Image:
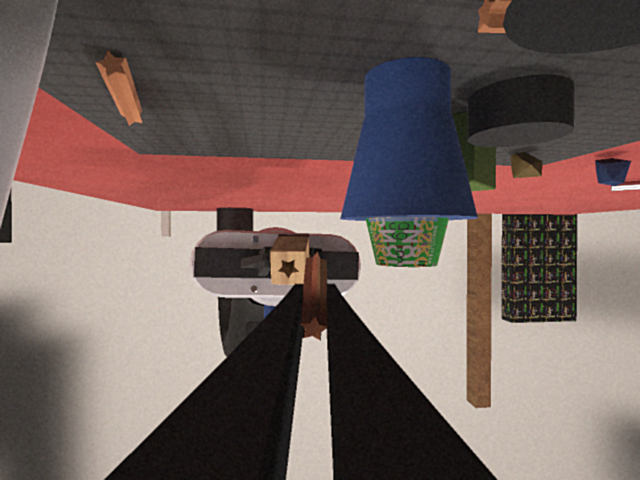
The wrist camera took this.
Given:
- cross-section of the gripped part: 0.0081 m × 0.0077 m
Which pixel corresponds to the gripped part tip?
[315, 261]
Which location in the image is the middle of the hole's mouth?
[288, 268]
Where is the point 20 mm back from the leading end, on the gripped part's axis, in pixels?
[315, 283]
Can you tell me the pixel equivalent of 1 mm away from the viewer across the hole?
2.2
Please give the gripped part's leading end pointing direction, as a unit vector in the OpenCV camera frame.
[0.00, -0.31, 0.95]
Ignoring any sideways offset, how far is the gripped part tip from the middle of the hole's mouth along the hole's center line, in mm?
7.1 mm
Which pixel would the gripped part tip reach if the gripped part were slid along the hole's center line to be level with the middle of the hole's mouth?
[316, 255]
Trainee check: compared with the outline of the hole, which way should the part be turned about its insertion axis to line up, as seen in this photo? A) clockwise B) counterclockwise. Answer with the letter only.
A
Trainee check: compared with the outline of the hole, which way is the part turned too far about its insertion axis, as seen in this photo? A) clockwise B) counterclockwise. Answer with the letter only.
B
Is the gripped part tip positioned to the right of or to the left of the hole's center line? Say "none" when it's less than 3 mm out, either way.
Right
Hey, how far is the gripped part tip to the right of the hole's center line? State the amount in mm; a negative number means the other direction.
10.2
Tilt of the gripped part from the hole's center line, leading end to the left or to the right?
Left
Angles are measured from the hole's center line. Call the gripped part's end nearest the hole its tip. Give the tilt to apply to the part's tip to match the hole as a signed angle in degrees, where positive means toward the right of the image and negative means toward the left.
+2.5°
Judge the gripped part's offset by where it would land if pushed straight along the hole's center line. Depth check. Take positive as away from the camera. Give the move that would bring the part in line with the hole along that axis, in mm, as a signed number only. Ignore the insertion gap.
+8.3
